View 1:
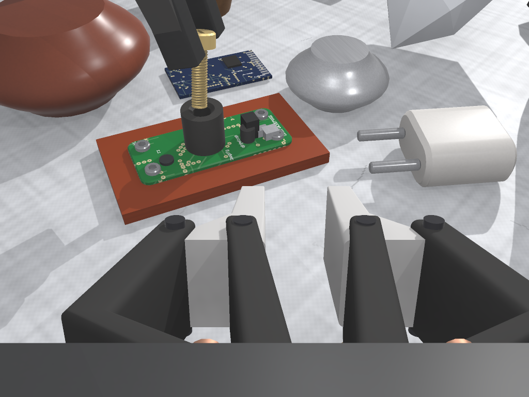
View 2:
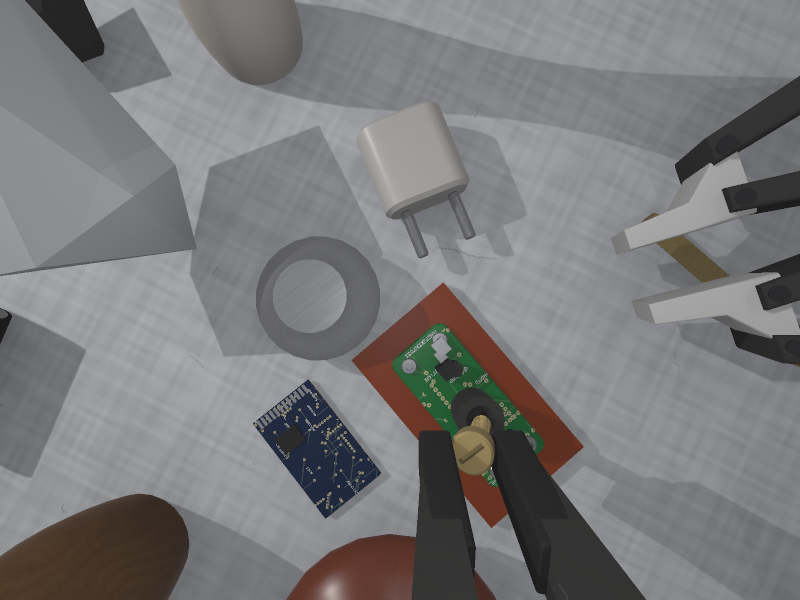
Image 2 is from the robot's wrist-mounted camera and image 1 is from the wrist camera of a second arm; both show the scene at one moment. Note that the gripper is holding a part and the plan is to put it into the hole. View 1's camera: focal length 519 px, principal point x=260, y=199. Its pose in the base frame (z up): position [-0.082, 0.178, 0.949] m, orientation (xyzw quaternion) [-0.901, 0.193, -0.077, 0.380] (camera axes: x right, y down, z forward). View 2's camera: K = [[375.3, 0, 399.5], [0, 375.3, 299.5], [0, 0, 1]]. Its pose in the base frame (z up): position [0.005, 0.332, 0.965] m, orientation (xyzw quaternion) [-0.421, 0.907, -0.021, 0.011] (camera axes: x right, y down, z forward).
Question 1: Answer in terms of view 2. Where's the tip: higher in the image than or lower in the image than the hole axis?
Lower
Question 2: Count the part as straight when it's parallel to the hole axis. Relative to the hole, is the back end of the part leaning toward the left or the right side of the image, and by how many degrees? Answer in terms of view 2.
Toward the left side, 18 degrees
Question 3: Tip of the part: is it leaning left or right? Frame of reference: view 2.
Right.
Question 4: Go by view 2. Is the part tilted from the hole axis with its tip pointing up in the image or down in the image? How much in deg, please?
1° up
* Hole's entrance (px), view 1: x=201, y=109
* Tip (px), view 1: x=199, y=106
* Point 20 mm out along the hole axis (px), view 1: x=196, y=60
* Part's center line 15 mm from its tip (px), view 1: x=199, y=65
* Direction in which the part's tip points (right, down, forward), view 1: [-0.05, 0.89, 0.45]
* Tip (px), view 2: x=481, y=423
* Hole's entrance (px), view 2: x=480, y=420
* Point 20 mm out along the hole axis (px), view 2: x=496, y=440
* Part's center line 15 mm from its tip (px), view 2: x=476, y=439
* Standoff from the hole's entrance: 1.0 mm
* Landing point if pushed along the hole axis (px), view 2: x=481, y=422
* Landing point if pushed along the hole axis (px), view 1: x=199, y=108
